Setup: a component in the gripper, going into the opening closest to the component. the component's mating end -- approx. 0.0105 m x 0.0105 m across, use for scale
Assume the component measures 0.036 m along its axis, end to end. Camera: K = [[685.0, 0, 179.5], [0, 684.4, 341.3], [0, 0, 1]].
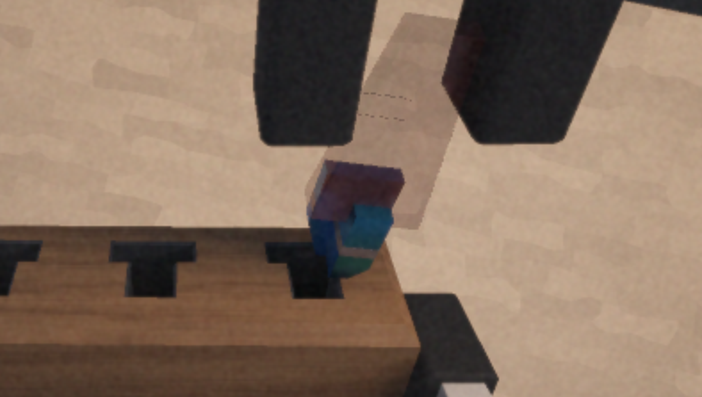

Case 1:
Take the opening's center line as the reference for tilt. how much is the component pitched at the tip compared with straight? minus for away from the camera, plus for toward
-6°
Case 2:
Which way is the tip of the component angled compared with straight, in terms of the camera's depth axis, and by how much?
Away from the camera, 6°
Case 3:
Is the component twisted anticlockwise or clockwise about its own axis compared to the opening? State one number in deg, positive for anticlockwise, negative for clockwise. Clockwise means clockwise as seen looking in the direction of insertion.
0
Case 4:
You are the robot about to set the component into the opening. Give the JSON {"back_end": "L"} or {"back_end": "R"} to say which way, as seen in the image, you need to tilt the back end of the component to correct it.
{"back_end": "L"}
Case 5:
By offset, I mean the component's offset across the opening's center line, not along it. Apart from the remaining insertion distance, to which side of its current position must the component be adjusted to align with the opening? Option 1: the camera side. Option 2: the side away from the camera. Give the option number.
1
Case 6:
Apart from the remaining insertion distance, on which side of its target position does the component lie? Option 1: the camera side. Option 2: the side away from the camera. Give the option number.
2
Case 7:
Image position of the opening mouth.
(312, 269)
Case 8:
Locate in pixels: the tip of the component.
(335, 263)
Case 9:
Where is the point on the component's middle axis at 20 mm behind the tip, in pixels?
(387, 150)
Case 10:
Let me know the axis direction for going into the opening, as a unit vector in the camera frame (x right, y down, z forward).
[0.00, 0.70, 0.71]
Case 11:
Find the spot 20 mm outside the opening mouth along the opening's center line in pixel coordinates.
(335, 142)
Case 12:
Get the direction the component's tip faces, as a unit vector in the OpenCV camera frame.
[-0.13, 0.59, 0.80]
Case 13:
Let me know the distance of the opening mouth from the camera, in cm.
10.1 cm
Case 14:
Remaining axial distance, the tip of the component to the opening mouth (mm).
0.7 mm
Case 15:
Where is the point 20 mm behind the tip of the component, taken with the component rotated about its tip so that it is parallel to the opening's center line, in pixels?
(362, 135)
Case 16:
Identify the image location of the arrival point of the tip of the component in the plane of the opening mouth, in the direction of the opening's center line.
(334, 267)
